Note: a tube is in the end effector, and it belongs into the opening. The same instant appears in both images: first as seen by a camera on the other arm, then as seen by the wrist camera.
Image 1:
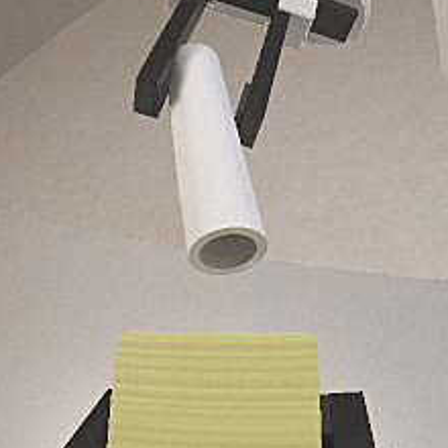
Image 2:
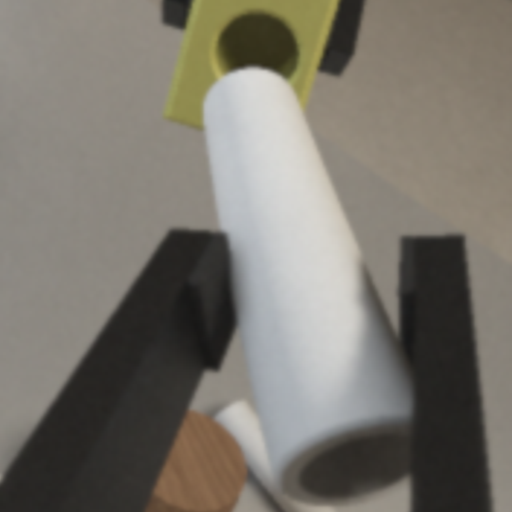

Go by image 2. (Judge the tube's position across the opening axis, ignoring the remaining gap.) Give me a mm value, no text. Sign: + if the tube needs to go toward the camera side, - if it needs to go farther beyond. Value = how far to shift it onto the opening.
5.7
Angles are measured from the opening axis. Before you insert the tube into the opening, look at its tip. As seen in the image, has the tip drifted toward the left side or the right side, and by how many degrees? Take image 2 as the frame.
The left side, 13 degrees
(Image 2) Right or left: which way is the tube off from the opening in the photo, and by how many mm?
Right, 1.5 mm
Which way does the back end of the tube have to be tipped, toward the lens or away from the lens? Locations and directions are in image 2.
Toward the lens
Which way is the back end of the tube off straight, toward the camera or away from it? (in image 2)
Away from the camera, by 9°.
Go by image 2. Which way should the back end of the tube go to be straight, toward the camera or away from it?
Toward the camera, by 9°.
